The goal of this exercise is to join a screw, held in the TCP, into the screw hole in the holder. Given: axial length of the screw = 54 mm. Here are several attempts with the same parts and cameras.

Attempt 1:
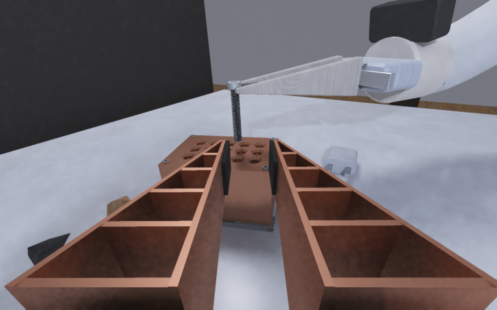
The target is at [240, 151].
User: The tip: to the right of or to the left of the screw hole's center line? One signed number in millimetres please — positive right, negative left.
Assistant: -2.2
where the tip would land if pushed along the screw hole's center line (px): [238, 151]

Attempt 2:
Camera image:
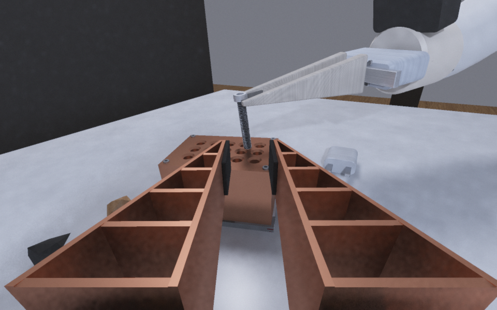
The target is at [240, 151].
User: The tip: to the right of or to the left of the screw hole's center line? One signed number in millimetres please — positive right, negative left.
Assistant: 7.0
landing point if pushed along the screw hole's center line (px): [247, 149]

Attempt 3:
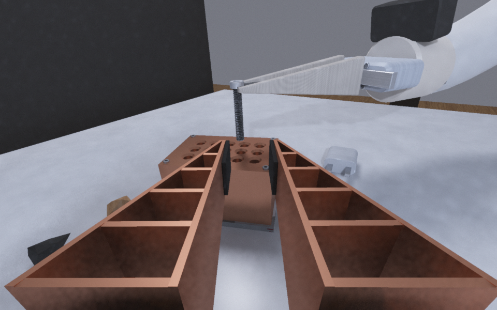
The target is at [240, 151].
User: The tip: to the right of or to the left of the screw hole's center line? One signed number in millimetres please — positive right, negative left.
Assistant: 0.0
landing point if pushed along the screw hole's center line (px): [240, 151]

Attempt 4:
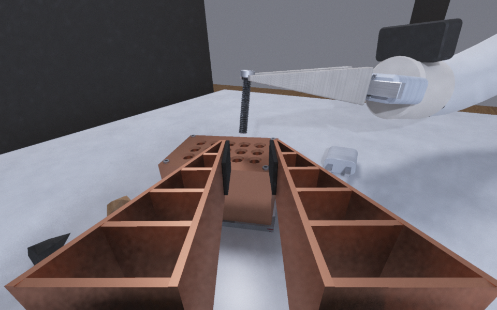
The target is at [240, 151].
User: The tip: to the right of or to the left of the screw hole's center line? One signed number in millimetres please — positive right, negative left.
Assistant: 2.8
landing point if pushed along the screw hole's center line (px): [243, 153]

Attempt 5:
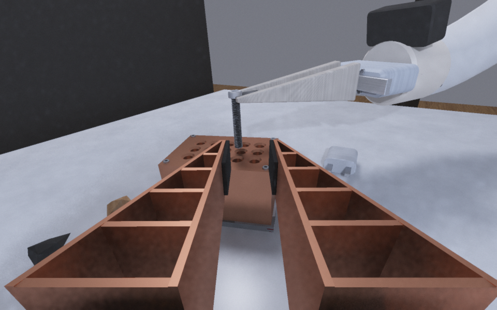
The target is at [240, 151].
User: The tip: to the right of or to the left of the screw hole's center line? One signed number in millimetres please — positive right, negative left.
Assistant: -2.1
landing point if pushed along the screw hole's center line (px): [238, 150]

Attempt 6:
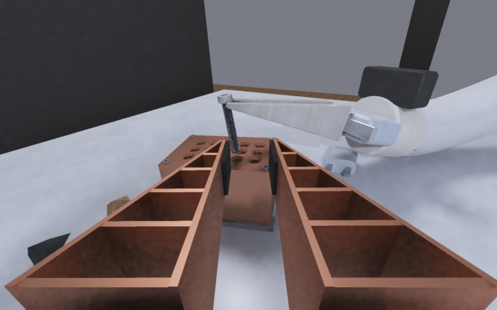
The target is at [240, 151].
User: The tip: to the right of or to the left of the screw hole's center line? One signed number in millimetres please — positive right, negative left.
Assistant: -4.7
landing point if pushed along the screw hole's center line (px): [236, 156]
